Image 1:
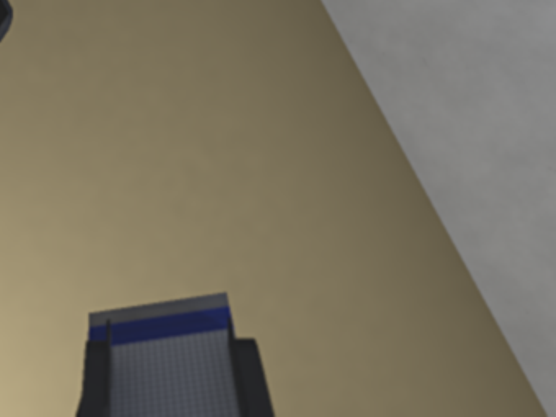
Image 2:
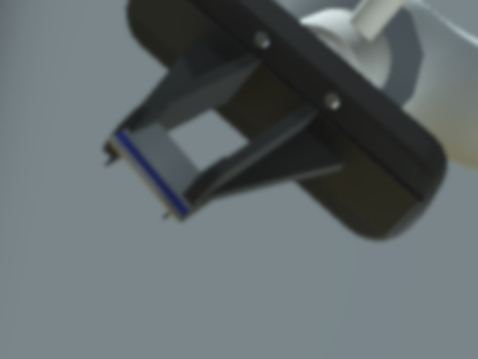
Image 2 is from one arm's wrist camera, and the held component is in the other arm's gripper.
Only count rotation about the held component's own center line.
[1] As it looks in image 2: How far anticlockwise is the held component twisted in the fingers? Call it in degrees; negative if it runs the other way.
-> -9
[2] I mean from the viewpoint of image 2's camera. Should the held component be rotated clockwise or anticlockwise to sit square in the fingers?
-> Anticlockwise
